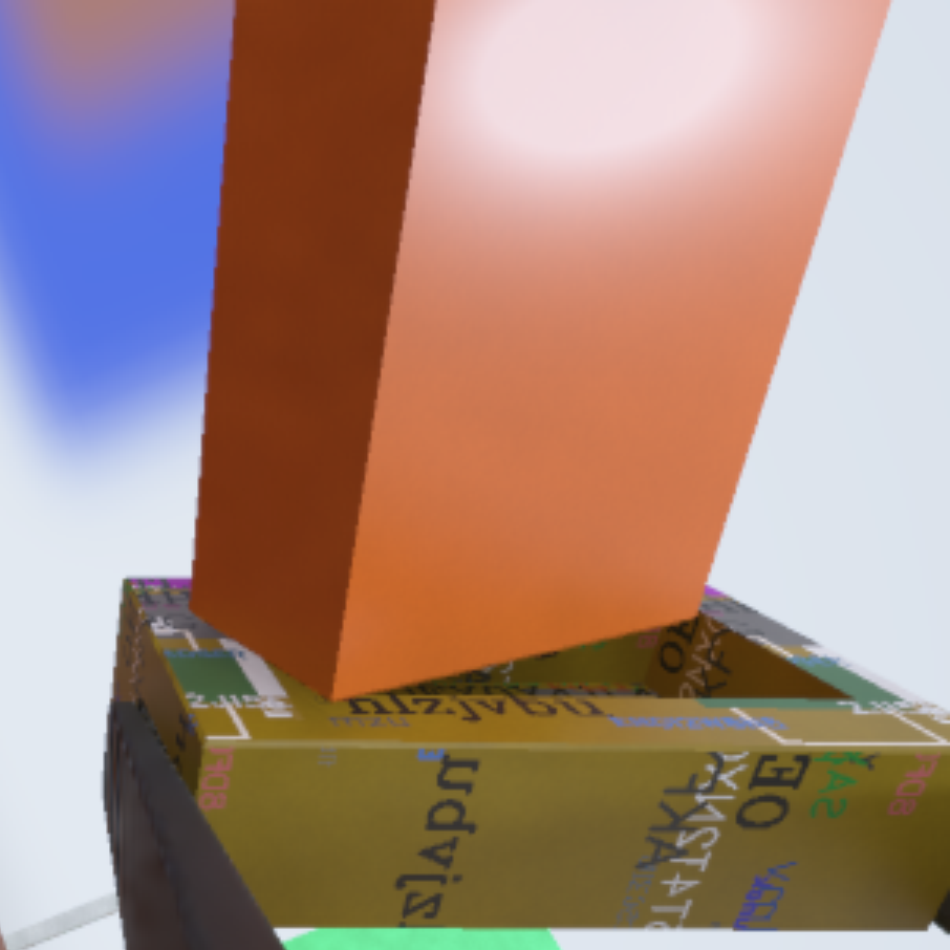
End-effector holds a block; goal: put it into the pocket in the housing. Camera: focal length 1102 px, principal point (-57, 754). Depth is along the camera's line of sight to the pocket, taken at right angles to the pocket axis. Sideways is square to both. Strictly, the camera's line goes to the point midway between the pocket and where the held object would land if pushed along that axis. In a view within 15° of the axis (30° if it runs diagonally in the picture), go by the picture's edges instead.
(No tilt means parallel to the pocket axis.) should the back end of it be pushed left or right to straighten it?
right

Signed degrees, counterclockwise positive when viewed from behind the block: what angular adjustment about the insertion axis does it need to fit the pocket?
-20

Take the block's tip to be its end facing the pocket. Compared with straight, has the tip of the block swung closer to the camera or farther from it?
farther

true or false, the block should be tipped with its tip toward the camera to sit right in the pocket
true

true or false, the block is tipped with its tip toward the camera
false

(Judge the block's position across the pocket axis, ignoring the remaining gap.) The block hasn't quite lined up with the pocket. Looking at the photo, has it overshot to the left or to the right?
It has overshot to the left.

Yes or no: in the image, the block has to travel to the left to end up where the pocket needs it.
No

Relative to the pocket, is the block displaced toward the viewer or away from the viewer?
Toward the viewer

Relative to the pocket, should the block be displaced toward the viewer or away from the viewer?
Away from the viewer

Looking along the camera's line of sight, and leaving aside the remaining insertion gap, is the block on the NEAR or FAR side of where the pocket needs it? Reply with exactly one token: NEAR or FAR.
NEAR
